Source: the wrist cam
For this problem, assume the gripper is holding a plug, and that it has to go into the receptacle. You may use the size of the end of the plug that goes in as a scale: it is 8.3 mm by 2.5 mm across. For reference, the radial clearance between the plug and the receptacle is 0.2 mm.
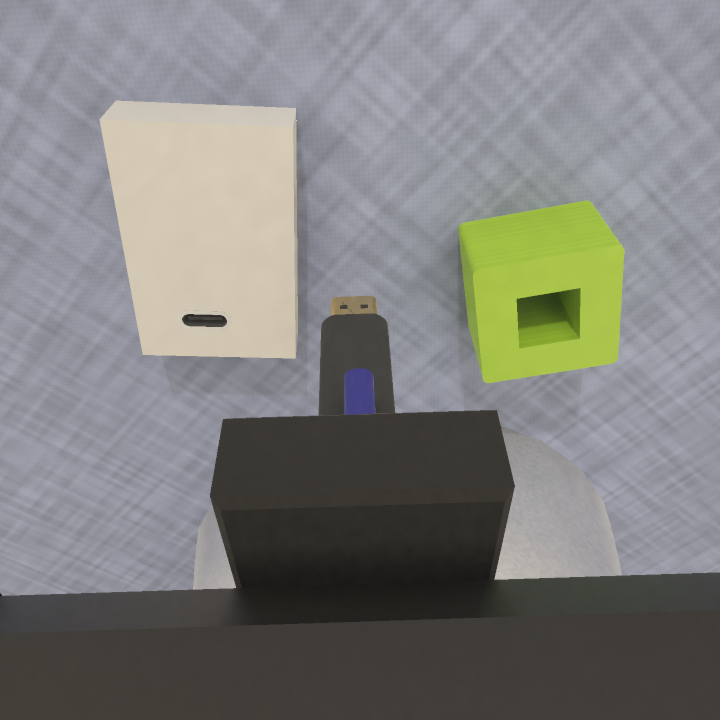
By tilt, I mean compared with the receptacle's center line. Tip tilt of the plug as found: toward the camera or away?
As found, the tip is tilted 5° toward the camera.
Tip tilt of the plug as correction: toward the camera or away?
As correction, the tip should be tilted 5° away from the camera.
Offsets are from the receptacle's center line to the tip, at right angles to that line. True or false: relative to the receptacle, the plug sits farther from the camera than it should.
False
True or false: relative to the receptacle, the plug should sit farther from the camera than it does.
True
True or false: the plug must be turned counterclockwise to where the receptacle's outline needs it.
False
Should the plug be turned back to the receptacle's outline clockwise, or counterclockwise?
clockwise
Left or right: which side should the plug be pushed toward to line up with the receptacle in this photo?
left
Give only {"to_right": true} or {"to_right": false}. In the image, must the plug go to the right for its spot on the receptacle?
{"to_right": false}
